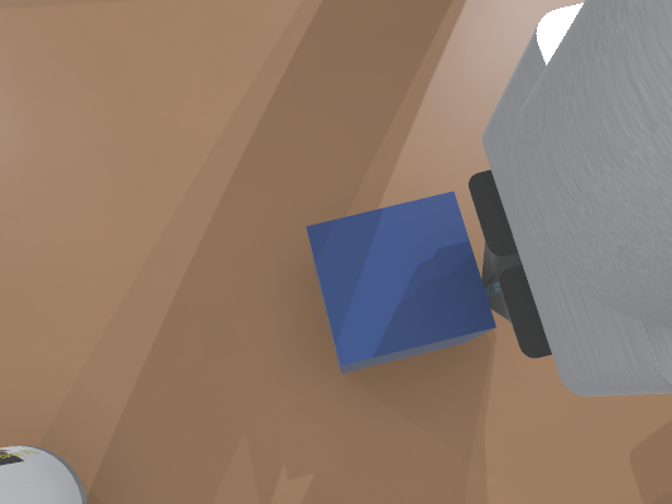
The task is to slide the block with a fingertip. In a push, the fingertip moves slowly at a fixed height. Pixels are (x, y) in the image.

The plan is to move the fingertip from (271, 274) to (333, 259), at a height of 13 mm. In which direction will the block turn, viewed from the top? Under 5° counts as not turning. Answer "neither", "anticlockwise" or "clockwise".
clockwise
